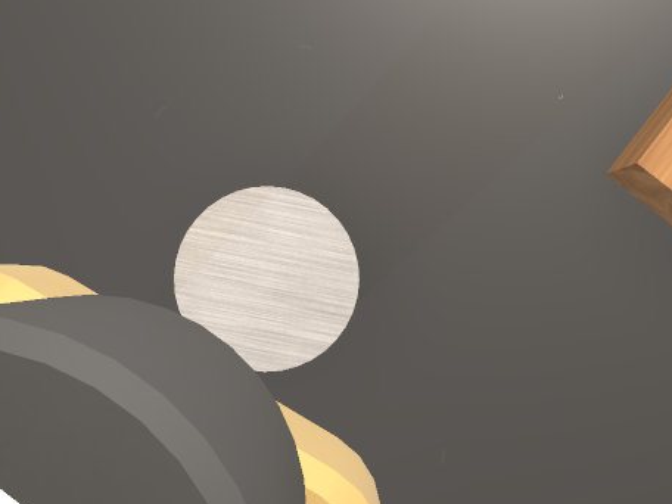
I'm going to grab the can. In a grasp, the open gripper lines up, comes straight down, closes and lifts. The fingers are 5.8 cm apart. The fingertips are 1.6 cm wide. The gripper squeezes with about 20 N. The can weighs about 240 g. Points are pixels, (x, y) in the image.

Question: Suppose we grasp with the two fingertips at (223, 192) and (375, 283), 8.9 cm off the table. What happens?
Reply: It's held firmly, and lifts cleanly.
